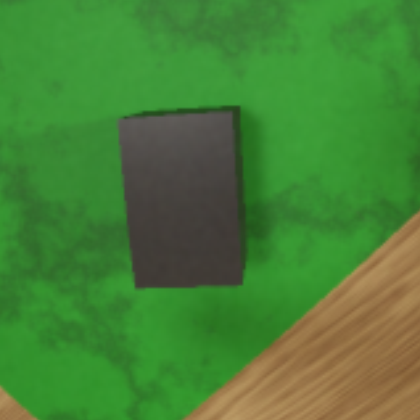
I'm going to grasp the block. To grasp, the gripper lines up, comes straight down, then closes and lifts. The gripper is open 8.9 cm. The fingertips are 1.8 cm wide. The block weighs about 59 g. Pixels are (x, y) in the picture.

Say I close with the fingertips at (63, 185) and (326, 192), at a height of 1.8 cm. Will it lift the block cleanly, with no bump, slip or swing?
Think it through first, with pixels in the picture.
Way in: clear.
The fingers overlap it by 1.7 cm from their tips.
Width at the pads: 3.5 cm
Once gripped, the pads press on it head-on.
Weight: about 59 g
Center of mass: (188, 192), 0.1 cm horizontally from the middle of where it's gripped
The pads can hold that.
Answer: Yes
